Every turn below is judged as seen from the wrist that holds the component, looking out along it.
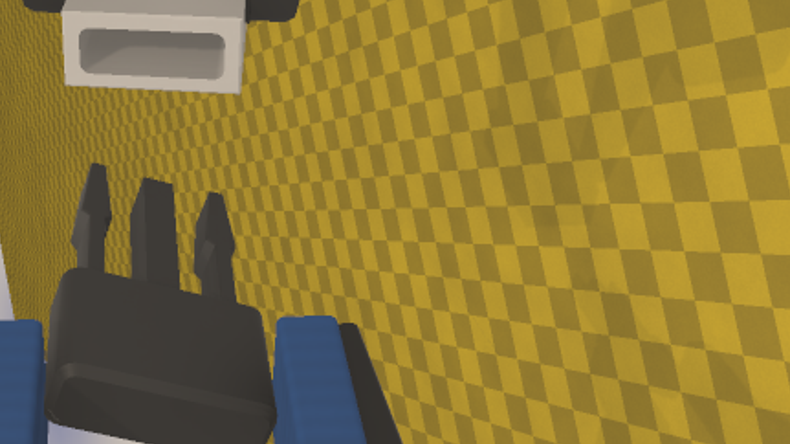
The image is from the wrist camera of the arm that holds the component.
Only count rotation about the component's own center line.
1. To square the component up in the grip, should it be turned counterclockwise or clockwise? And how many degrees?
Counterclockwise, 18°
